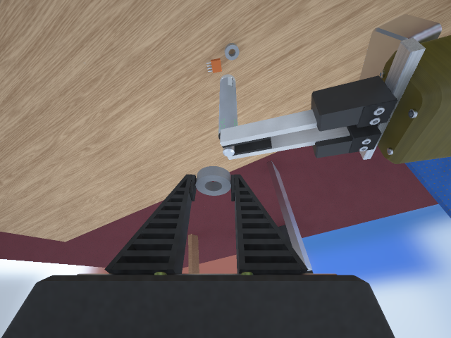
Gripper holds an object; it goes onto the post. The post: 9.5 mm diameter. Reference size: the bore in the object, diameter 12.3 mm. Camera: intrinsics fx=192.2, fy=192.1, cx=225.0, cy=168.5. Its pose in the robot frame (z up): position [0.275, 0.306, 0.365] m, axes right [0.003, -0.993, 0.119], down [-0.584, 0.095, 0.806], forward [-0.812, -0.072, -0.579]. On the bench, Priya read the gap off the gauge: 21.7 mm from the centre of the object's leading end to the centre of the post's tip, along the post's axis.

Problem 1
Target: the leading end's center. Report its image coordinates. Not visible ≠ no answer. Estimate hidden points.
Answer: [213, 176]
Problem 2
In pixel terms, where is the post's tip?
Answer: [228, 154]
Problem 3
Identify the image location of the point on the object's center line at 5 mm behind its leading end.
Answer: [213, 182]
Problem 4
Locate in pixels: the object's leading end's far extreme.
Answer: [214, 186]
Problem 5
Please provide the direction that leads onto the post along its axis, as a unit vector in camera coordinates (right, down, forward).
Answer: [0.00, -0.83, 0.56]
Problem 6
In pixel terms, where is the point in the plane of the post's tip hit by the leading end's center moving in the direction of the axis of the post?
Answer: [214, 153]
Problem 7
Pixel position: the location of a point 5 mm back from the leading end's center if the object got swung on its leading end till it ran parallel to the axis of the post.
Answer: [213, 182]
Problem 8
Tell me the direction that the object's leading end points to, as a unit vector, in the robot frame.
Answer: [-0.07, -0.12, -0.99]
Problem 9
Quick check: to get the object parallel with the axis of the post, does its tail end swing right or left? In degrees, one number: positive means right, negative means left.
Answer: 0
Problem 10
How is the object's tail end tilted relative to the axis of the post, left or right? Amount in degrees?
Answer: 0 deg
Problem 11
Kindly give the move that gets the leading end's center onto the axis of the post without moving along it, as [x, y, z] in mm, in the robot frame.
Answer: [-0.4, -10.9, 1.3]
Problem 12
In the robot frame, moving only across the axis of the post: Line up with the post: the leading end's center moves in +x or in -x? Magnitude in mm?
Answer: 0 mm
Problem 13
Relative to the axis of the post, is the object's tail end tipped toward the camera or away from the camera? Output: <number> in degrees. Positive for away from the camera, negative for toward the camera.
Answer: -6
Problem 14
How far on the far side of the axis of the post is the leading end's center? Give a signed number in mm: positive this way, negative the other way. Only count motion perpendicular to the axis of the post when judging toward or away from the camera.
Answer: 0
